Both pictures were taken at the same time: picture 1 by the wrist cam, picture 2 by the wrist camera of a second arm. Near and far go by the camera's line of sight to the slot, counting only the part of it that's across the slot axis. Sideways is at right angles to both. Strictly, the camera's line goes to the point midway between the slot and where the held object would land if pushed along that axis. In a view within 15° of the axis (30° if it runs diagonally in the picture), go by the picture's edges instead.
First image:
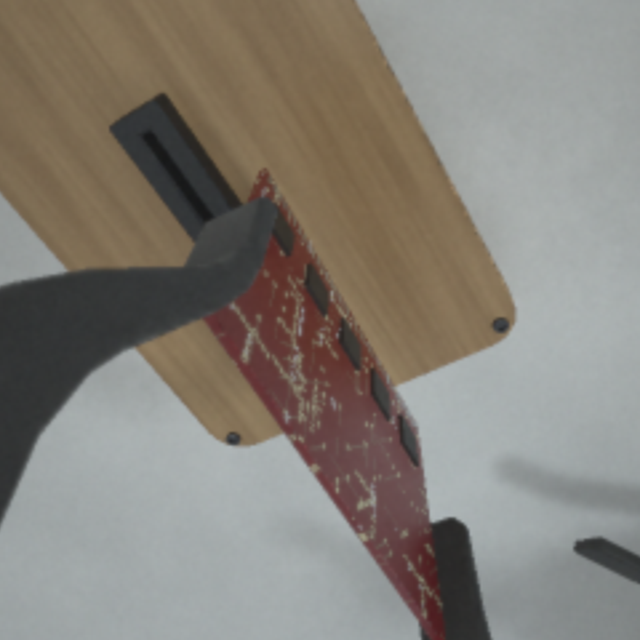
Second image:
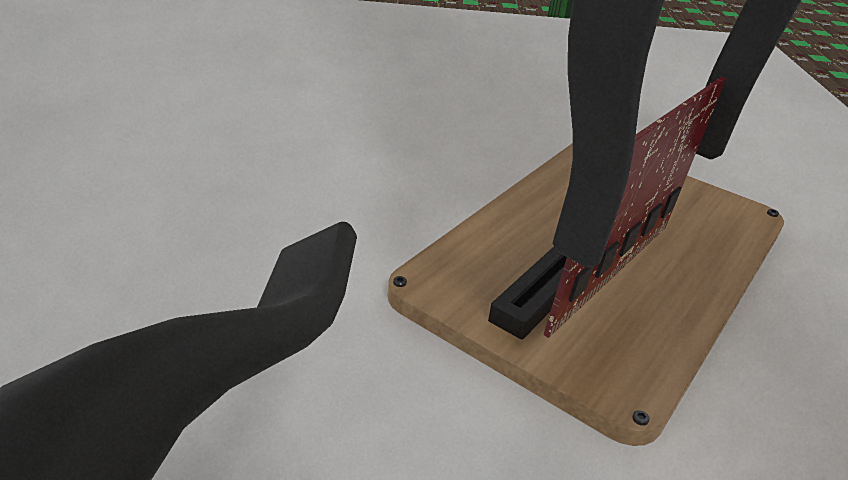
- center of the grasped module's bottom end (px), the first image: [346, 310]
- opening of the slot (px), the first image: [244, 270]
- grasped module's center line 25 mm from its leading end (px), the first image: [345, 383]
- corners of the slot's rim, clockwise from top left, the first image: [141, 139], [151, 134], [329, 379], [321, 383]
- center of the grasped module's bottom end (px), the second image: [611, 275]
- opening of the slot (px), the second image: [574, 249]
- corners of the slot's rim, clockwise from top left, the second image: [514, 301], [616, 205], [622, 207], [521, 305]
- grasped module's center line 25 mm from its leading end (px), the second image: [636, 206]
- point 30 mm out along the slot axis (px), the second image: [595, 171]
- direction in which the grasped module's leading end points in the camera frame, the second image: [-0.11, 0.79, 0.60]
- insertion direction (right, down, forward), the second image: [-0.08, 0.81, 0.58]
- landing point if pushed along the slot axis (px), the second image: [604, 297]
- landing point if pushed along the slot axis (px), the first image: [348, 290]

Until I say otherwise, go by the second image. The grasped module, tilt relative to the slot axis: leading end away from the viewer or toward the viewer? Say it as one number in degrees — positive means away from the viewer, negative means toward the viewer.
0.6

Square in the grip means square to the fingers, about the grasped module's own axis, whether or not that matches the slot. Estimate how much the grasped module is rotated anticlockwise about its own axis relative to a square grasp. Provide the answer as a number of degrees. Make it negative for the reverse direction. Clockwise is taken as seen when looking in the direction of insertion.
0.0

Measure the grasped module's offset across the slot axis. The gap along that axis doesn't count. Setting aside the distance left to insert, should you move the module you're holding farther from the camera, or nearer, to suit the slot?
Farther

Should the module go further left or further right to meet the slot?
left

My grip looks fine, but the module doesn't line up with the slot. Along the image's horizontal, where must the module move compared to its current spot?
To the left of it.

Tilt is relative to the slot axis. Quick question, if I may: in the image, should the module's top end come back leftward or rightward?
It should come back 1.9° leftward.

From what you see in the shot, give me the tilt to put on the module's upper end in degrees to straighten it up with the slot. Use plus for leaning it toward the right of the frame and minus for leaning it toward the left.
-1.9°

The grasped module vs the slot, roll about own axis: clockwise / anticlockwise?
clockwise

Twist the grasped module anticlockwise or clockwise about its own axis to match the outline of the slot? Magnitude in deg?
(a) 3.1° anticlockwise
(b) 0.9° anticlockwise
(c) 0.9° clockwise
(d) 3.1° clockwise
a

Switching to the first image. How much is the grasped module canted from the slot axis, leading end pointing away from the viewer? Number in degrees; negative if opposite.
1.4
